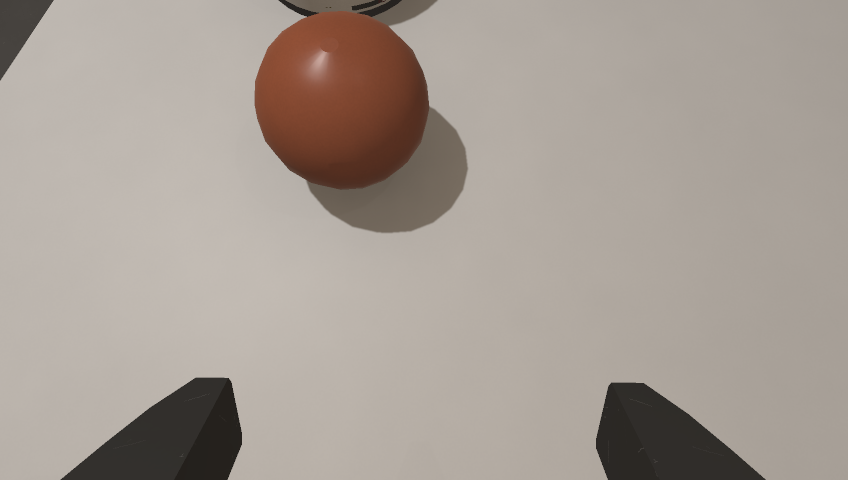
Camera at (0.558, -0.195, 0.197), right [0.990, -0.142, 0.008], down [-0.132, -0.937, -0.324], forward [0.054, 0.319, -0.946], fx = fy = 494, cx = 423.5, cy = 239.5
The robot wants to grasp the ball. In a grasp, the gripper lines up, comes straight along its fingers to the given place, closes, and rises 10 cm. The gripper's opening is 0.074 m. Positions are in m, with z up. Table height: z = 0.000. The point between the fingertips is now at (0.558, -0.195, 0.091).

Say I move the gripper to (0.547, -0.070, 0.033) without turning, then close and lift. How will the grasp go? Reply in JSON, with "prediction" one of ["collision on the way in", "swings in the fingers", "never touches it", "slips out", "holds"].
{"prediction": "holds"}
